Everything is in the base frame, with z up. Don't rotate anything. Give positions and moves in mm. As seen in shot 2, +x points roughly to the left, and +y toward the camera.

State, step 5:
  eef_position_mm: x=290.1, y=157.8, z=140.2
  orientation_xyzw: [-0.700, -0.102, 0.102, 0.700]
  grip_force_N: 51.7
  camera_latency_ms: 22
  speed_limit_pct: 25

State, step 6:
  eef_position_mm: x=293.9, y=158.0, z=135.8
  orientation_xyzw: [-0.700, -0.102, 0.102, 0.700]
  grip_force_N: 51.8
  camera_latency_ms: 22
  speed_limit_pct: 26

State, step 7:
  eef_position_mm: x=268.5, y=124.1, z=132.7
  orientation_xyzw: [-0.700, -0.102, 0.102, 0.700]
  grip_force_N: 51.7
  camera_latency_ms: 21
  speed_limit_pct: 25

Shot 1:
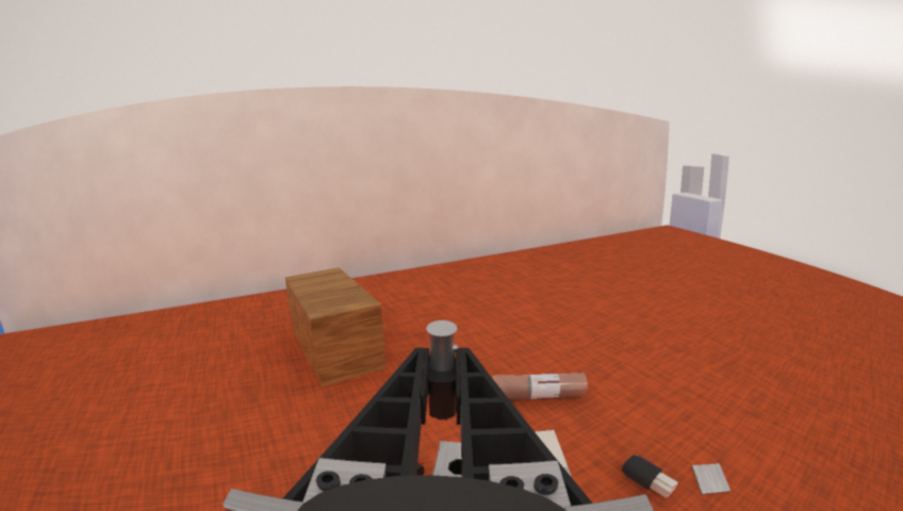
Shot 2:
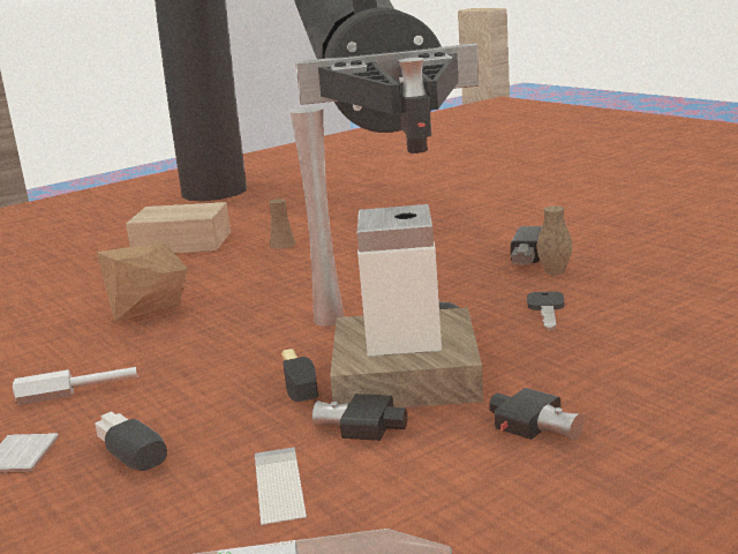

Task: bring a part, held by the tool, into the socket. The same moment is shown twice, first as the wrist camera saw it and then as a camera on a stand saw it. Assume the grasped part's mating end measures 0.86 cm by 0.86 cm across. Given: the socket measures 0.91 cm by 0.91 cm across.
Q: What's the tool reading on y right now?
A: 124.1 mm
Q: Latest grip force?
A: 51.7 N
